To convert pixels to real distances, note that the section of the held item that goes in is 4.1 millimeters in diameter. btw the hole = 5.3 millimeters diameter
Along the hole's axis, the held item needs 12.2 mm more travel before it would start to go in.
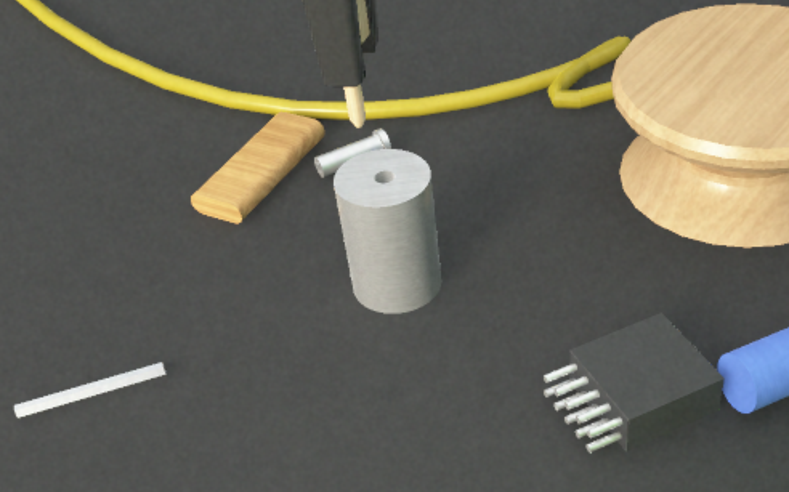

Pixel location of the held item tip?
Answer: (359, 125)
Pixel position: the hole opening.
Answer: (384, 177)
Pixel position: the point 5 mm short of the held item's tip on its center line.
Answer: (356, 108)
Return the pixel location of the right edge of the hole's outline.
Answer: (394, 175)
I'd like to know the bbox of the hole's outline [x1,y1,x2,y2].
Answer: [374, 170, 394, 183]
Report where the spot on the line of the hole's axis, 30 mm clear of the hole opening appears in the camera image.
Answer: (369, 66)
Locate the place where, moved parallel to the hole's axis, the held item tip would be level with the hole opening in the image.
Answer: (365, 168)
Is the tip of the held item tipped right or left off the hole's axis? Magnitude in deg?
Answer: 0.4° right
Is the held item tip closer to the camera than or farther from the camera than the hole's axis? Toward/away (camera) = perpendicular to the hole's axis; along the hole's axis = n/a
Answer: Farther
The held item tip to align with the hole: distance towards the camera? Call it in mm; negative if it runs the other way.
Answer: 4.9
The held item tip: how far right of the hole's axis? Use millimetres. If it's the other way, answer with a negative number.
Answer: -4.4
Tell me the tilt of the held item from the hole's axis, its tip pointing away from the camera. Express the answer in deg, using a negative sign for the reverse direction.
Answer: 4.0
